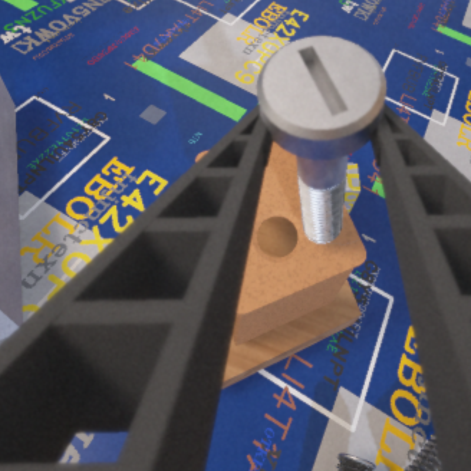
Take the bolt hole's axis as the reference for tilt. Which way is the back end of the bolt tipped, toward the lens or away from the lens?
Toward the lens
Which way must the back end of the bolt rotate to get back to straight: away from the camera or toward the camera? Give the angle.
Away from the camera, 7°
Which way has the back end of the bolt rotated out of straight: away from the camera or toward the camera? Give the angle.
Toward the camera, 7°
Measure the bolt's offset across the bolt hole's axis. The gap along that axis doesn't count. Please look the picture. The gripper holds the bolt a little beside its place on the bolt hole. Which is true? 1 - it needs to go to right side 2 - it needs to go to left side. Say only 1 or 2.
2
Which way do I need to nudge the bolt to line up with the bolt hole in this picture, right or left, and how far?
Left, 15.0 mm
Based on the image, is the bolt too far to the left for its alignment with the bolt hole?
No
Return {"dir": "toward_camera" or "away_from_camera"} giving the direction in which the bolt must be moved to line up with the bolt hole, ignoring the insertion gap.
{"dir": "toward_camera"}
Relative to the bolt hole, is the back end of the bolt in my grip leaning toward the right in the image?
No
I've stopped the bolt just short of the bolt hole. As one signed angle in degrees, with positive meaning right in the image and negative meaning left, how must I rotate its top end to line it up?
9°
